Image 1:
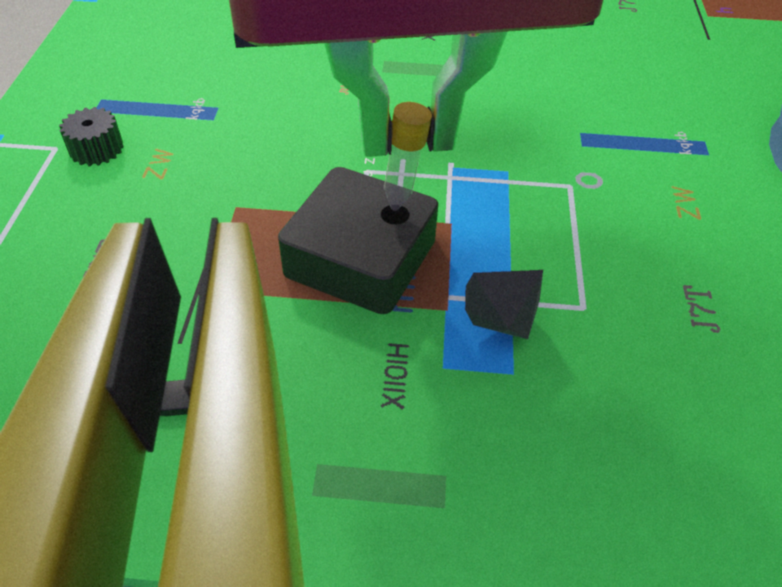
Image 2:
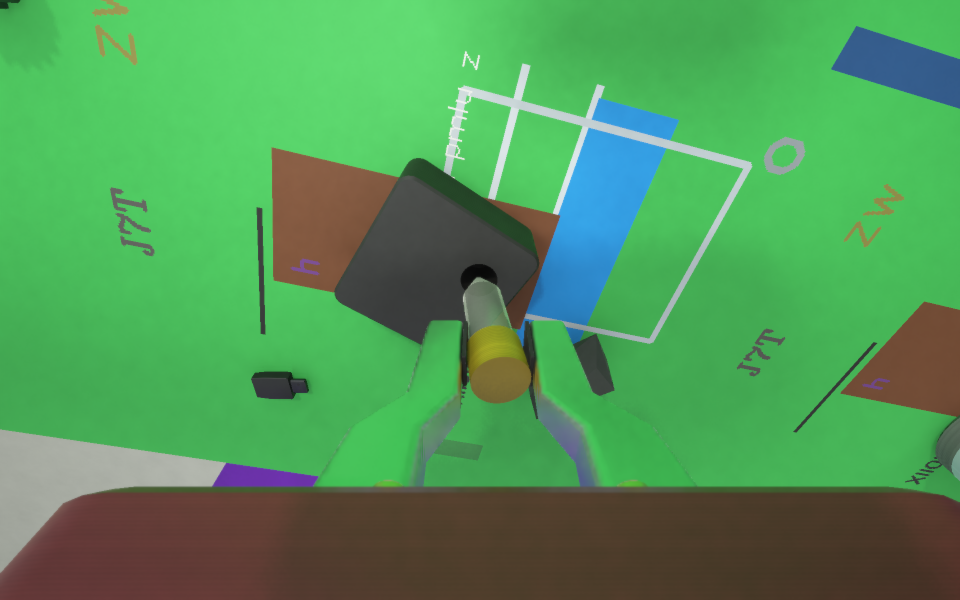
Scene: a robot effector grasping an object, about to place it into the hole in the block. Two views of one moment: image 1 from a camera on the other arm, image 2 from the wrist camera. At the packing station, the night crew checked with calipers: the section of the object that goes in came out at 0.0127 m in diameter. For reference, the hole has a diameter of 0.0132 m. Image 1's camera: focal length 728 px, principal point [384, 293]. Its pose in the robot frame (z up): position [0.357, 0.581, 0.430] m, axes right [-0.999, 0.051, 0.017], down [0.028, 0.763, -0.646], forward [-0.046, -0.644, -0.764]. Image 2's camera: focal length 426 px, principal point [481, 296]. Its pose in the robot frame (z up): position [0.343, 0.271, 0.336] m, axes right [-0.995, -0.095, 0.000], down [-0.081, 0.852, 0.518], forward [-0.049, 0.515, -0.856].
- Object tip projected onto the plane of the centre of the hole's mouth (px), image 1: [394, 212]
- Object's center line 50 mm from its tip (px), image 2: [500, 378]
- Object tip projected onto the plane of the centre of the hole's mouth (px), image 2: [478, 277]

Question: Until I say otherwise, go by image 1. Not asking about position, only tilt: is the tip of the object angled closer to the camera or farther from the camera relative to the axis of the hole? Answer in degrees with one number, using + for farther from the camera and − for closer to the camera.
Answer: -1.2

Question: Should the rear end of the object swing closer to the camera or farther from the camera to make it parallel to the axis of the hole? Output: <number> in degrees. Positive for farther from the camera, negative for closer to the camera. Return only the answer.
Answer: -1.2
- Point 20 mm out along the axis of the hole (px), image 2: [478, 311]

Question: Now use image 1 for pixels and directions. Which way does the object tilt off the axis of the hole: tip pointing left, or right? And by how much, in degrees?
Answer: Left, 6.5°

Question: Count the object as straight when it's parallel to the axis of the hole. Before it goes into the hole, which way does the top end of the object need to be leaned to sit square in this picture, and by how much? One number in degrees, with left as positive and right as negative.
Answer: 6.5°
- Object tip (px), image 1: [394, 208]
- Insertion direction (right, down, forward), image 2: [0.00, -0.52, 0.86]
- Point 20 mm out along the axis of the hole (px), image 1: [396, 180]
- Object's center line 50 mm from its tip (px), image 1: [412, 114]

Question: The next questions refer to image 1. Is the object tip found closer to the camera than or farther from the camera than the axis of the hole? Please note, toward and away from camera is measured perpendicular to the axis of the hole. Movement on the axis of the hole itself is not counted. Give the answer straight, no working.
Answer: Farther

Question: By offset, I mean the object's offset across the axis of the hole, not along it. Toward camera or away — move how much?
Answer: 1.1 mm toward the camera.
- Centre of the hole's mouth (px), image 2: [479, 280]
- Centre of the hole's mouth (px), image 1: [395, 214]
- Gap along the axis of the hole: 2.7 mm
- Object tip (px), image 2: [478, 281]

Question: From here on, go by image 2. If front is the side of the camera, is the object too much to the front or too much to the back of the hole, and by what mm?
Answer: Too much to the front, 1.1 mm.
